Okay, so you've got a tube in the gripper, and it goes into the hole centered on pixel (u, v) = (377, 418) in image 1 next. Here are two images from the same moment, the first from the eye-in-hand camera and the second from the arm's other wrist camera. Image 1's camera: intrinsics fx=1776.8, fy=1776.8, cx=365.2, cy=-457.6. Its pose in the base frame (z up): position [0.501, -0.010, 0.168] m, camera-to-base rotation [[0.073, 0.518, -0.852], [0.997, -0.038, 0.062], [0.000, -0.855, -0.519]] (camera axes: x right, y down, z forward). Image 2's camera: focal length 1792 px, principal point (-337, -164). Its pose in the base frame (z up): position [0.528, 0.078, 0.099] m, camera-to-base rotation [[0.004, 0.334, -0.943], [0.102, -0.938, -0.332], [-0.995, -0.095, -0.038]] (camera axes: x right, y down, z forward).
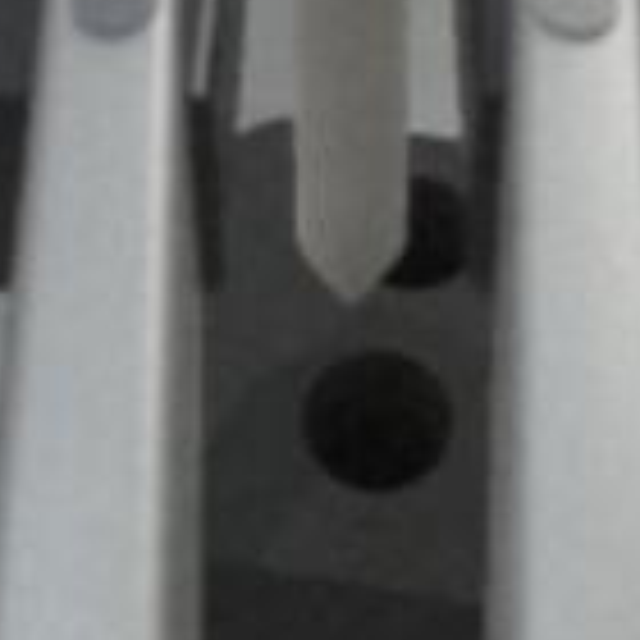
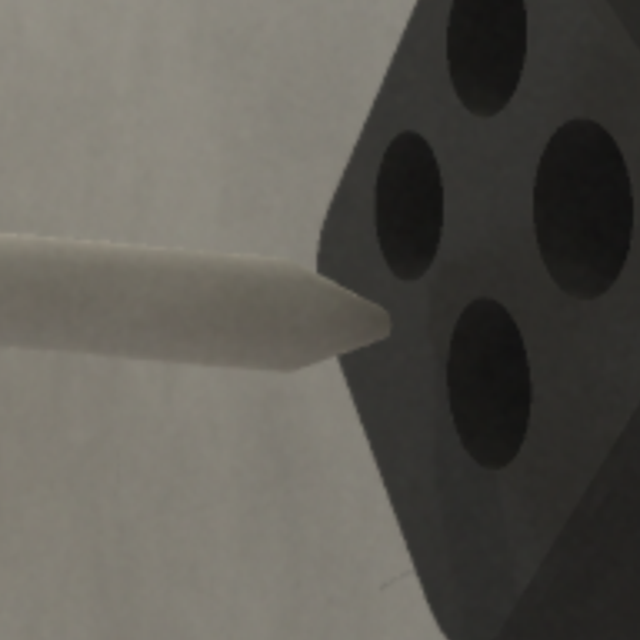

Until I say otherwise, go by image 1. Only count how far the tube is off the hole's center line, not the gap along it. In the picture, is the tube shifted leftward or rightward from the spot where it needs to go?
It's shifted leftward.
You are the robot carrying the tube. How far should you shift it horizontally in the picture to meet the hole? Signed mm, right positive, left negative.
+2.3 mm
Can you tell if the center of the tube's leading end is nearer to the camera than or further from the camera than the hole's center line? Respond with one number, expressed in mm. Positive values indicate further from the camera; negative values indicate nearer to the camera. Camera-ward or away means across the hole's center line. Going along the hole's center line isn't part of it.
9.4
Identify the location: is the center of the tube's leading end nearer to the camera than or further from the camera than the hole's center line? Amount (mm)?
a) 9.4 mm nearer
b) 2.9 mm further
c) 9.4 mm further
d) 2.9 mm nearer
c
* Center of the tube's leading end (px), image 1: (351, 292)
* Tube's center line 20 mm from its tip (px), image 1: (351, 140)
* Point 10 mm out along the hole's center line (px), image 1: (377, 346)
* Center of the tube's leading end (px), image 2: (384, 324)
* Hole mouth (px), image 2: (487, 382)
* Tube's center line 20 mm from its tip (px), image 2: (150, 303)
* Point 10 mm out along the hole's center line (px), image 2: (362, 372)
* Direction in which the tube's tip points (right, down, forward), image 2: [0.99, 0.10, 0.04]
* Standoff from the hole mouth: 4.1 mm
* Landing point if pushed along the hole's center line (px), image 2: (432, 328)
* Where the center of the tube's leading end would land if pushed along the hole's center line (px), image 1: (351, 321)
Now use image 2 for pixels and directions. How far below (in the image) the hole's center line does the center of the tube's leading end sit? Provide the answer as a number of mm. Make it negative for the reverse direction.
-3.9
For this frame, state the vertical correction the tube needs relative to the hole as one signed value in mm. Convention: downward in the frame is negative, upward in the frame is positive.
-3.9 mm
